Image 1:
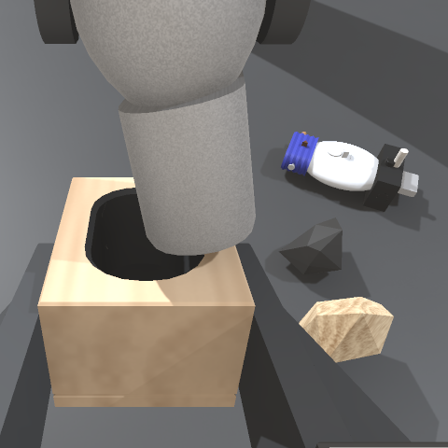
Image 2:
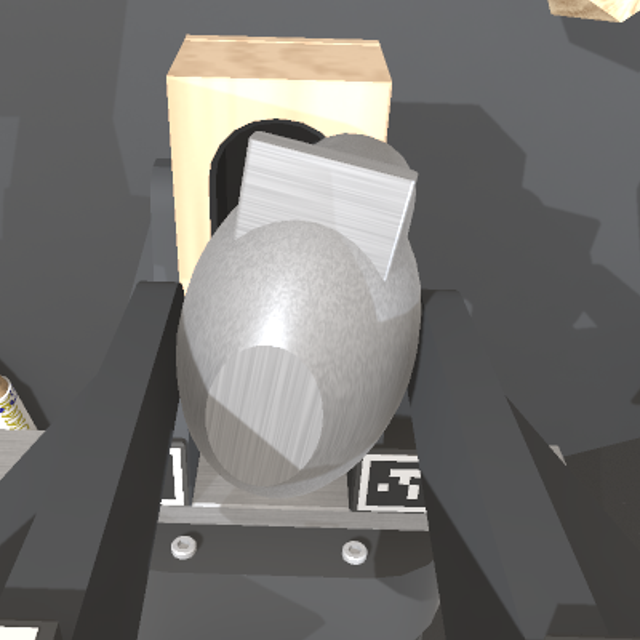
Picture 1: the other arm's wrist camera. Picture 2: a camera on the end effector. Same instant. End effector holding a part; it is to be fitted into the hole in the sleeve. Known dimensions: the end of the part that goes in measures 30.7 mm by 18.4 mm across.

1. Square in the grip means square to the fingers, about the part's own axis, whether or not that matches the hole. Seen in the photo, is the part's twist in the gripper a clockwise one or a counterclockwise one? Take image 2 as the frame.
It's a clockwise twist.
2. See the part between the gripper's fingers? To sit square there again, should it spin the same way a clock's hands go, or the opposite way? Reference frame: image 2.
It should spin the opposite way to a clock's hands, by 9°.
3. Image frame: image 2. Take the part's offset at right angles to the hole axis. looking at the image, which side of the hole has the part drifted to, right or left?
right
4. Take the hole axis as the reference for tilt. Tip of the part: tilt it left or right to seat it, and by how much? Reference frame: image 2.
Left by 12°
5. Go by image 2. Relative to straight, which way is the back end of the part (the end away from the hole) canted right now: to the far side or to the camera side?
Camera side
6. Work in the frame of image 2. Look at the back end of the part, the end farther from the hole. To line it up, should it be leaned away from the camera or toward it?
Away
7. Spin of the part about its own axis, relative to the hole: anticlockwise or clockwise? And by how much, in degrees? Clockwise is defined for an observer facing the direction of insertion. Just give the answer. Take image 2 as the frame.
clockwise, 9 deg
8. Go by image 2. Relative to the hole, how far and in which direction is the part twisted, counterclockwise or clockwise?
It's twisted 9° clockwise.
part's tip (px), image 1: (202, 213)
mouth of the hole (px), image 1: (144, 226)
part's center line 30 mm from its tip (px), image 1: (175, 31)
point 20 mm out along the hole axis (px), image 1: (145, 117)
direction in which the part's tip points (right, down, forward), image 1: [0.21, 0.83, 0.51]
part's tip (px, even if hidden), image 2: (344, 230)
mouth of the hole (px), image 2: (276, 222)
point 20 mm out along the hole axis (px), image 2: (272, 289)
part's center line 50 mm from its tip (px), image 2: (264, 415)
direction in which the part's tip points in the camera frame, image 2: [0.23, -0.49, 0.84]
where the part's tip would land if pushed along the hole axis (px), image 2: (343, 222)
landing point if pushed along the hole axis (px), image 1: (200, 225)
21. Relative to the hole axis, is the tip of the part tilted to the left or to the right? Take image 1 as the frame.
right
